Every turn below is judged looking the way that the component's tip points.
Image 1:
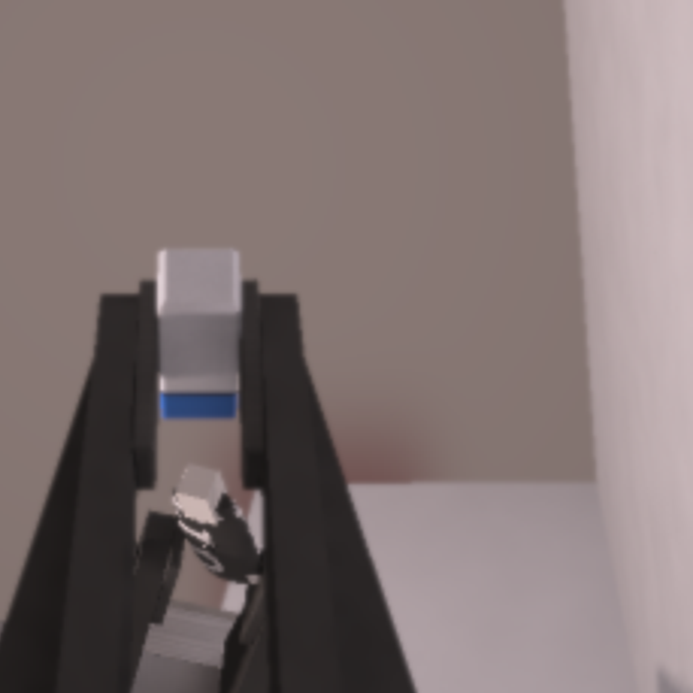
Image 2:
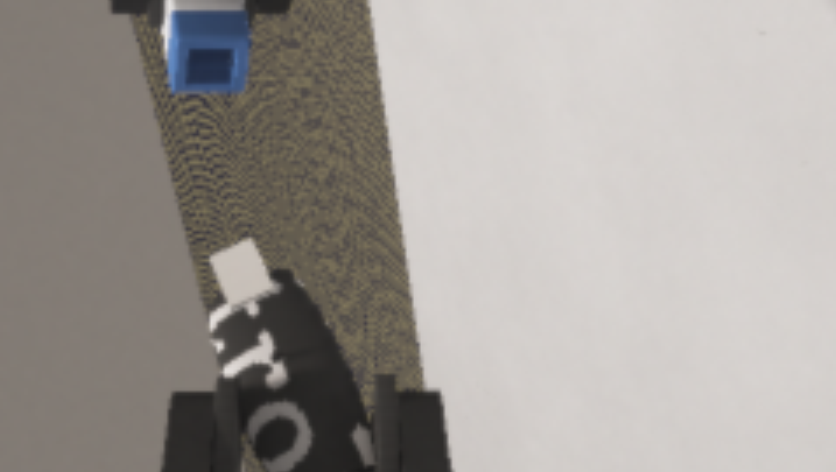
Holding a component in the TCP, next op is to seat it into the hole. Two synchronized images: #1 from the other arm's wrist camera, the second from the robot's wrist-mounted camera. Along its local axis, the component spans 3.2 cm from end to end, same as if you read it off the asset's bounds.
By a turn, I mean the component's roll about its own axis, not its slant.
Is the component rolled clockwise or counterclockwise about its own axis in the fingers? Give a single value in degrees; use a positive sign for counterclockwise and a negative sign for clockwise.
13
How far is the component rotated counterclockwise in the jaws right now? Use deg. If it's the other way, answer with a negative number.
13
